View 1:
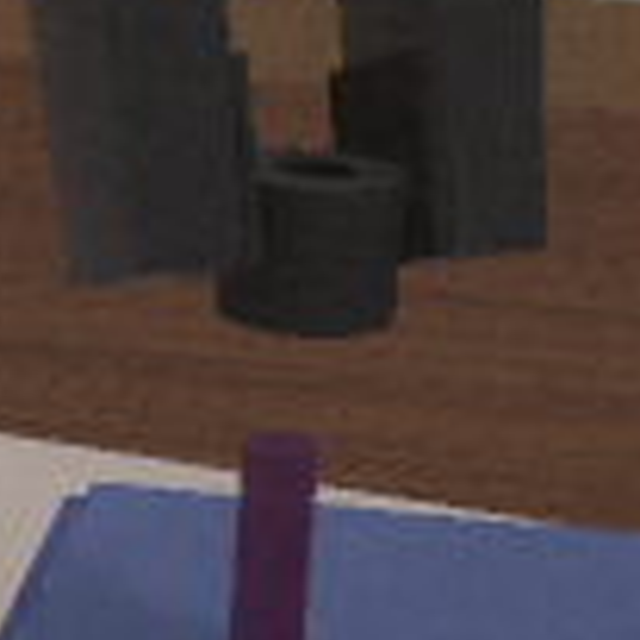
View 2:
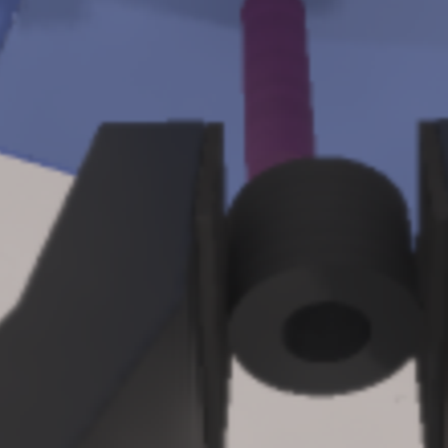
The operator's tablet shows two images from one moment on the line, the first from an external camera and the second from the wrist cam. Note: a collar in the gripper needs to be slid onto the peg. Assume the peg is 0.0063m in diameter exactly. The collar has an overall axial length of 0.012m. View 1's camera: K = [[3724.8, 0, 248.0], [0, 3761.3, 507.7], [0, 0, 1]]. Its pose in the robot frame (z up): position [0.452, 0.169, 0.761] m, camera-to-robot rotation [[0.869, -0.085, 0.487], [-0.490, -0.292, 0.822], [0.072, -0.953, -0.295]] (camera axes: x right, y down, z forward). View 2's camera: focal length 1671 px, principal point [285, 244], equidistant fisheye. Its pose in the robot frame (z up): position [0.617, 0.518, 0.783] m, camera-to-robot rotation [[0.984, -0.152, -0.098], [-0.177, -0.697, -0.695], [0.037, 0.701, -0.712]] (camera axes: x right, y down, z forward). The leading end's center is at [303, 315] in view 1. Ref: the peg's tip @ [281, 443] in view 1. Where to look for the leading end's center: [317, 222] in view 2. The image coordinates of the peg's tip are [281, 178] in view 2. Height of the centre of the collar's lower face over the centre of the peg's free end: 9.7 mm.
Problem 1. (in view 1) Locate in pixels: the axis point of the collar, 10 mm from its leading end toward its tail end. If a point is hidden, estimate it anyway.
[313, 195]
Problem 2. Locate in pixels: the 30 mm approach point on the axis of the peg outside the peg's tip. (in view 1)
[309, 79]
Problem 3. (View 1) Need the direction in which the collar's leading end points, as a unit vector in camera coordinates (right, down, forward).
[-0.07, 0.95, 0.30]
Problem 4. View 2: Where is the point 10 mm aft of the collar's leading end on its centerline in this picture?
[324, 312]
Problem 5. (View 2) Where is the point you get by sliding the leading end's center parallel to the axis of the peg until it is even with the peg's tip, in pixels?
[311, 144]
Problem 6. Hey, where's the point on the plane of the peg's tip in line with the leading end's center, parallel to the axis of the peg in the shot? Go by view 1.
[294, 429]
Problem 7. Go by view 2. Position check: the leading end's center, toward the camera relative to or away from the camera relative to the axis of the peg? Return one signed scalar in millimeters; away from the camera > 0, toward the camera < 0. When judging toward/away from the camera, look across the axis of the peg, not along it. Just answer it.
-3.7
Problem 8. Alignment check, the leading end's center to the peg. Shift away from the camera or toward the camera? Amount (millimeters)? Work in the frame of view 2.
away, 3.7 mm
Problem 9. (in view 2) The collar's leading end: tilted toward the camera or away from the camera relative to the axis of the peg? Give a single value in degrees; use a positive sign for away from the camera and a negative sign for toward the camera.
0
